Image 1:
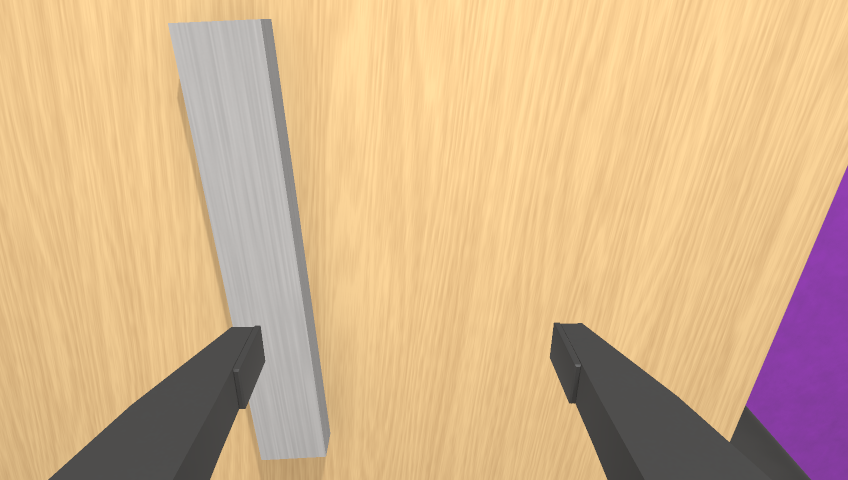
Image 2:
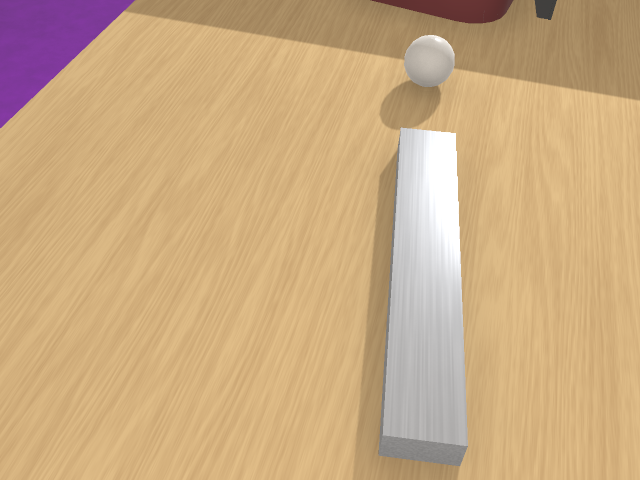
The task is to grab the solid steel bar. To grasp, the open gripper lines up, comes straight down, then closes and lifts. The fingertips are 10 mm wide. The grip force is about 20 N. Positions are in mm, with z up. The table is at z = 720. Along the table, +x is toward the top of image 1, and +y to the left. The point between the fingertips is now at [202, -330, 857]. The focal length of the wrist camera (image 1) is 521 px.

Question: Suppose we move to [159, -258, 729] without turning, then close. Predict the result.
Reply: It's held firmly, and lifts cleanly.

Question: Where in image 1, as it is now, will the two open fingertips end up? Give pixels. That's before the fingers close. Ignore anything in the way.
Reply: [191, 270] and [331, 269]

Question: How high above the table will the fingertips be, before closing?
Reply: 9 mm

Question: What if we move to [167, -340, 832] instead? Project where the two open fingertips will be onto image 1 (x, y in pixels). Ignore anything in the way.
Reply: [331, 393] and [552, 389]

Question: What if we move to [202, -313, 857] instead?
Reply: [189, 344] and [479, 341]

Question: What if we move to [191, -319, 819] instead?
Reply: [262, 305] and [481, 303]

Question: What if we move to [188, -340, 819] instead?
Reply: [332, 310] and [548, 308]

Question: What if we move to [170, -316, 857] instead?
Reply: [224, 450] and [487, 445]

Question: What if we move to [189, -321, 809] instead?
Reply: [277, 293] and [484, 291]

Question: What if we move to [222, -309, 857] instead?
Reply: [154, 268] and [464, 266]
